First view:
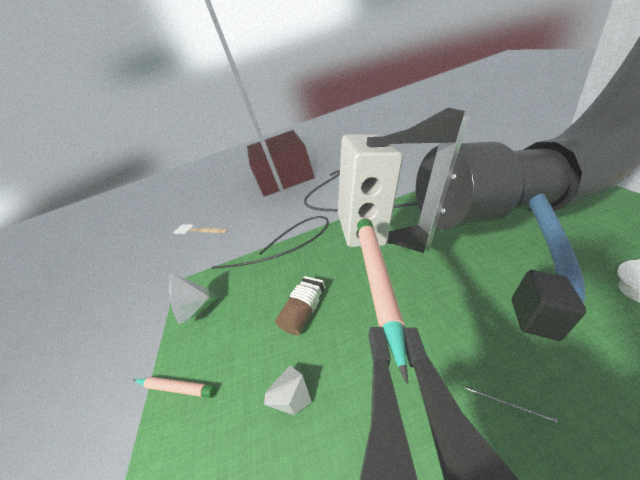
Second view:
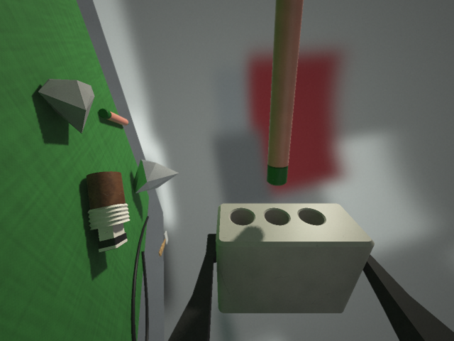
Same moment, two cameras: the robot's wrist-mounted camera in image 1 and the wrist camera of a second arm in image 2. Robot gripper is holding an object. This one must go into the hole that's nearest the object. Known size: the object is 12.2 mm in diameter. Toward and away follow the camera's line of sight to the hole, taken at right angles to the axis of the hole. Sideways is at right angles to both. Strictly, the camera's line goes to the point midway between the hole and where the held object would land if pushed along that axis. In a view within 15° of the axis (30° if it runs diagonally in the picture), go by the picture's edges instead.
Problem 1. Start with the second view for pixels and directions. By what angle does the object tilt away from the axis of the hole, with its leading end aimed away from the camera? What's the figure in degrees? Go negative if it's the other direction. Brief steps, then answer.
If it were straight, the object would be seen about 62° from end-on
It's seen about 66° from end-on
Its back end leans 66 - 62 = 4° further from the camera, so its leading end points nearer to the camera
Final answer: -4

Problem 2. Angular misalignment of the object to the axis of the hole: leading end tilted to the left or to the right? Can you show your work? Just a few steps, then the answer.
Leading end at [276, 182]
50 mm back along its center line: [282, 96]
If it were straight, that would be at [287, 96]
The difference has a component of 5.2 px to the left
At about 1.99 px/mm, that's 5.2 / 1.99 = 2.6 mm
Its back end leans asin(2.6 / 50) = 3° that way, so its leading end points to the right
Final answer: right

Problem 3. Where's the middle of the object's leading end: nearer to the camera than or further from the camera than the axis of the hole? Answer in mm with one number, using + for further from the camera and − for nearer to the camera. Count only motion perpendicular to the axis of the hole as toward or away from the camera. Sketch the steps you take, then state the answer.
The second view: leading end at [276, 182], hole at [276, 216]
The first view: leading end at [364, 224], hole at [368, 211]
Let g be the gap along the axis, d the offset away from the second view's camera, and s the offset to the right in the second view
s ≈ -2.9 mm
In the second view it looks 20.4 mm out along the axis: 0.79 g + 0.61 d + 0.01 s = 20.4
In the first view it looks 7.8 mm out along the axis: 0.52 g - 0.63 d - 0.58 s = 7.8
Solving: g = 20.4 mm, d = 7.1 mm
Final answer: 7.1

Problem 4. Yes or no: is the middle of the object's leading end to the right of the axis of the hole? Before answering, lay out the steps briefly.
Leading end at [276, 182], hole at [276, 216]
Gap along the axis ≈ 20.3 mm
Pushed straight in, it lands at [273, 208]
Its miss has a component of 4.6 px to the left
Scale that way ≈ 1.59 px/mm
Offset = 4.6 / 1.59 = 2.9 mm
Final answer: no
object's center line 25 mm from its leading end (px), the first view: [369, 243]
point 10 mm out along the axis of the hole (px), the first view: [370, 217]
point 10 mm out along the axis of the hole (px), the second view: [278, 203]
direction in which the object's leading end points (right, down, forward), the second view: [0.03, 0.93, 0.36]
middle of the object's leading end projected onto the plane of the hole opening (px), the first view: [359, 212]

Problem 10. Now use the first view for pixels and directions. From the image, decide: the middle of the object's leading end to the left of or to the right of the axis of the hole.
left

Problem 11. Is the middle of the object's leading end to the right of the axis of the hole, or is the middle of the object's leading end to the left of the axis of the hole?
left
